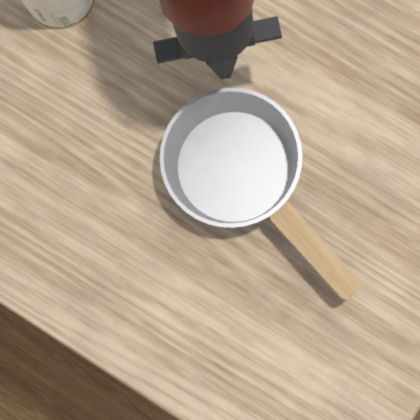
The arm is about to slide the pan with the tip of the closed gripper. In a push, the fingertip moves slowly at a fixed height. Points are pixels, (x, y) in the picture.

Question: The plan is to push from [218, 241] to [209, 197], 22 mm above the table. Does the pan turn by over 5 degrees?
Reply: Yes
